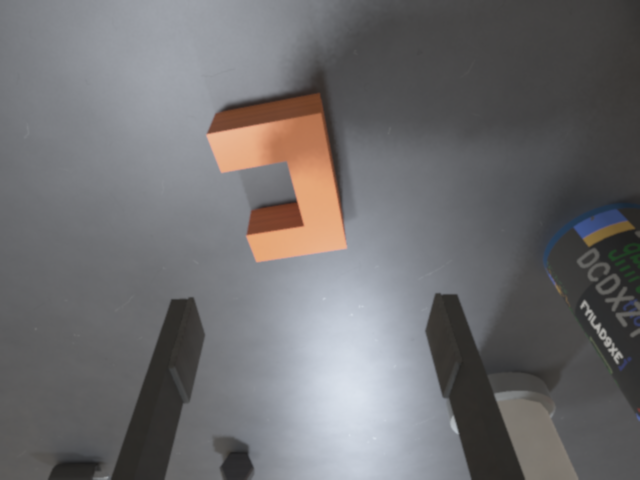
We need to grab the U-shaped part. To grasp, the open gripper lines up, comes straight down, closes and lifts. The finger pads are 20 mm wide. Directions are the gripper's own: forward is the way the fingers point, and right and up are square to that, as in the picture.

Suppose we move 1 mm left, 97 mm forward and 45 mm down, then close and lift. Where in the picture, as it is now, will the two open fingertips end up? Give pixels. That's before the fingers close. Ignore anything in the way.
[246, 234] and [378, 232]

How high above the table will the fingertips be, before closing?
3 mm

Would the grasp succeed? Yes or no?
No

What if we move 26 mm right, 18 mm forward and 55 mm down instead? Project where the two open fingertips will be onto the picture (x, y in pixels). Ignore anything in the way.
[287, 359] and [455, 356]

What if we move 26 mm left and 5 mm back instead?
[116, 328] and [352, 324]

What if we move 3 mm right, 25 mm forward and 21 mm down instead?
[229, 300] and [414, 297]

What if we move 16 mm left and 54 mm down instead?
[187, 398] and [370, 395]
